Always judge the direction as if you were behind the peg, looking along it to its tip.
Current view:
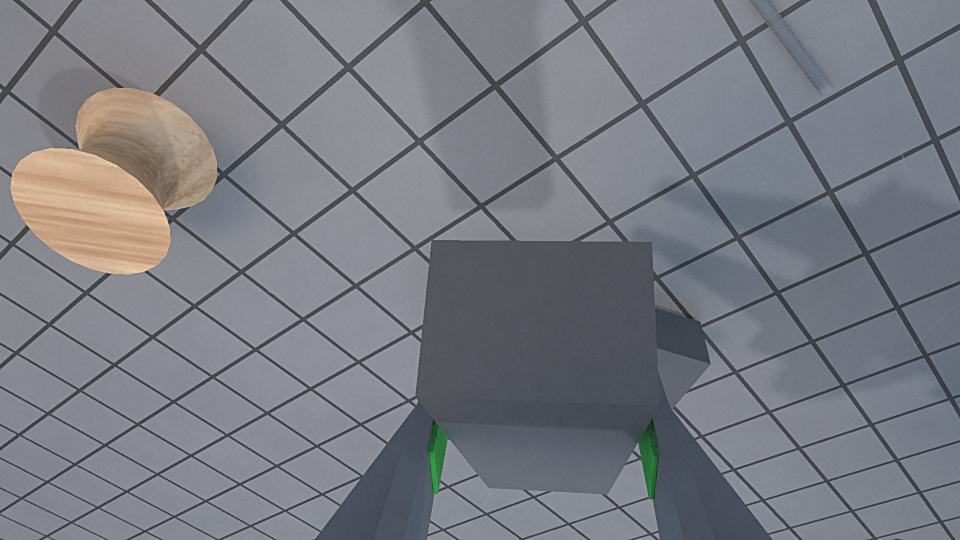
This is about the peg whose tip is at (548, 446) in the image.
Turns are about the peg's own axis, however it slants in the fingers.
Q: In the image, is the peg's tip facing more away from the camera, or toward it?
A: Away
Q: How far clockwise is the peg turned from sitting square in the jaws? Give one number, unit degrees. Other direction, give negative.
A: 1.7
